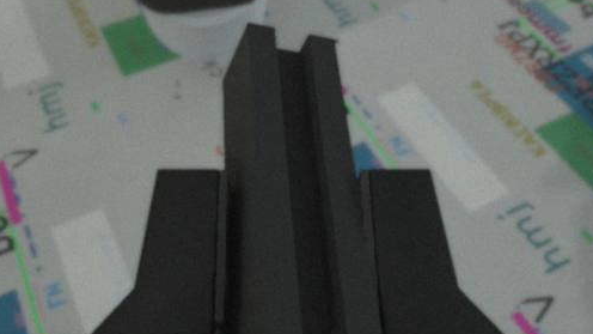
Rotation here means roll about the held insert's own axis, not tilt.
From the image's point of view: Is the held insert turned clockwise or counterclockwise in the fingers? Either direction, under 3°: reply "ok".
Clockwise
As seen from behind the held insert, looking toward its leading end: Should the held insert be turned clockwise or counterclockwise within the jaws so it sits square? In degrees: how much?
Counterclockwise, 18°
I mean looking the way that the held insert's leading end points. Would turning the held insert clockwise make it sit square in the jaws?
No
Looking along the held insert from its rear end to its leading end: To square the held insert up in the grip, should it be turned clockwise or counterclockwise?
Counterclockwise
